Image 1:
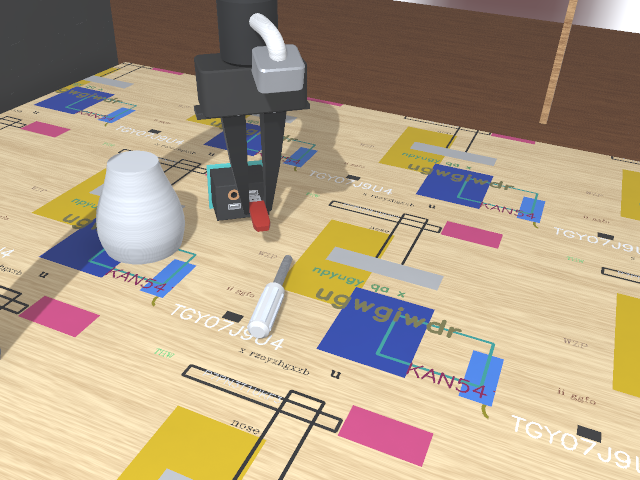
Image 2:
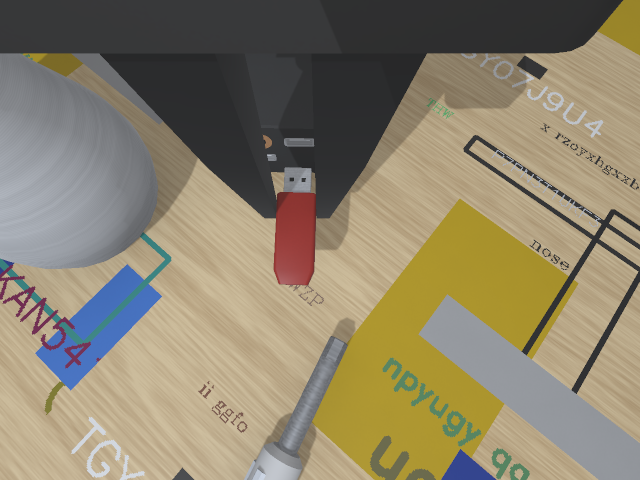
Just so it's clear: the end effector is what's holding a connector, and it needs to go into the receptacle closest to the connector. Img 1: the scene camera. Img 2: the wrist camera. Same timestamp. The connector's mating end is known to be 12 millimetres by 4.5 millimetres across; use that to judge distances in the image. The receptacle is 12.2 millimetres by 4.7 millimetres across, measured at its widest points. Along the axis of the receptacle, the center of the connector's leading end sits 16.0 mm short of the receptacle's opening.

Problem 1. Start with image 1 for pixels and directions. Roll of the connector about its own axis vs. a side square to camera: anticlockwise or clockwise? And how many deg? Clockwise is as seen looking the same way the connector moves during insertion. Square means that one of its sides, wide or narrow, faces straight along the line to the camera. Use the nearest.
Clockwise, 11°

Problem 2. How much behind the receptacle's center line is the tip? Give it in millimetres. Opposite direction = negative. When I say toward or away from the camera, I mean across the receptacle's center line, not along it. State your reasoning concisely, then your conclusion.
Image 1: tip at (254, 197), receptacle at (251, 193)
Image 2: tip at (298, 169), receptacle at (299, 142)
Let g be the gap along the axis, d the offset away from image 1's camera, and s the offset to the right in image 1
s ≈ 0.9 mm
In image 1 it looks 5.3 mm out along the axis: 0.51 g + 0.86 d = 5.3
In image 2 it looks 11.7 mm out along the axis: 0.85 g + 0.5 d - 0.18 s = 11.7
Solving: g = 15.9 mm, d = -3.2 mm
=> -3.2

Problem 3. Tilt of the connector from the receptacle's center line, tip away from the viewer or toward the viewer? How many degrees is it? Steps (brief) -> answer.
If it were straight, the connector would be seen about 31° from end-on
It's seen about 39° from end-on
Its rear end leans 39 - 31 = 8° away from the viewer, so its tip points toward the viewer
=> Toward, 8°
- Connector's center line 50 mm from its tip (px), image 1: (262, 227)
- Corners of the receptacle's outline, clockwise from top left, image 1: (246, 191), (257, 190), (257, 194), (246, 195)
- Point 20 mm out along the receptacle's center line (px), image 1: (255, 202)
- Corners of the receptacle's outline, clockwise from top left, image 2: (286, 139), (312, 139), (312, 145), (286, 144)
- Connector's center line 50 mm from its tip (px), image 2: (293, 280)
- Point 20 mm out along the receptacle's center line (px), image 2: (298, 180)
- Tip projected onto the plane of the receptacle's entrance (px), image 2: (299, 138)
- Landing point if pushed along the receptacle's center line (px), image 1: (251, 190)
